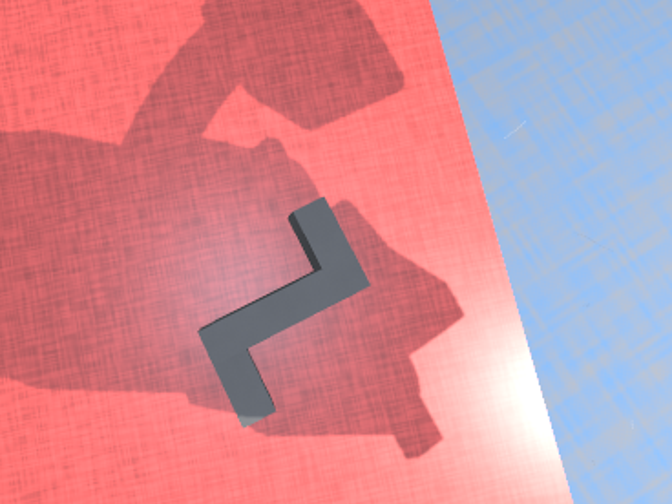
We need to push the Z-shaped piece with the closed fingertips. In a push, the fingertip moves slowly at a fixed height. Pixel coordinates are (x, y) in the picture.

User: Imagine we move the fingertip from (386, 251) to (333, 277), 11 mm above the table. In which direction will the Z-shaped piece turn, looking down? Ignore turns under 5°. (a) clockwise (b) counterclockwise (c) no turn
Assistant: c
